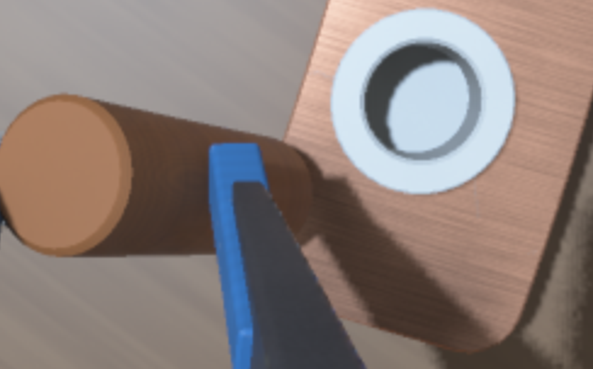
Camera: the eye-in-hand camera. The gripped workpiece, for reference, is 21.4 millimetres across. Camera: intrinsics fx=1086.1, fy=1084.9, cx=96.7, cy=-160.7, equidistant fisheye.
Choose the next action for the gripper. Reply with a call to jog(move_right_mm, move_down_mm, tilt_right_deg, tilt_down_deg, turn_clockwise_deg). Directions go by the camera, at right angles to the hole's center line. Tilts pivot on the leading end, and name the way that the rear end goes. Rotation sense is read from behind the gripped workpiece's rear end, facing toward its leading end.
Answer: jog(29.9, -15.9, 19, 8, 0)
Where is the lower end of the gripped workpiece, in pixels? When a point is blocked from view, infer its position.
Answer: (258, 194)
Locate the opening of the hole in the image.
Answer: (423, 101)
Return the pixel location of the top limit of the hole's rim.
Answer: (422, 42)
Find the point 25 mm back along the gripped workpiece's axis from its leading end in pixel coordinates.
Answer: (197, 189)
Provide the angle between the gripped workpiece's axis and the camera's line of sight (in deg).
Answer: 23
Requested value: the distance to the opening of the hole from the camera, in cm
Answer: 20.1 cm
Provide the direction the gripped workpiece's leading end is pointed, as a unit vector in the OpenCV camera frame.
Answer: [0.52, 0.32, 0.79]
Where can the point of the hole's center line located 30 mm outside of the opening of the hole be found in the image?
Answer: (437, 106)
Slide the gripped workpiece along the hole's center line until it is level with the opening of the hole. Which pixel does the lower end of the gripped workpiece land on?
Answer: (260, 192)
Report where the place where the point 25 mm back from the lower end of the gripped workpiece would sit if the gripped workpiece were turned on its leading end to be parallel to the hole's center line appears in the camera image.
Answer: (246, 211)
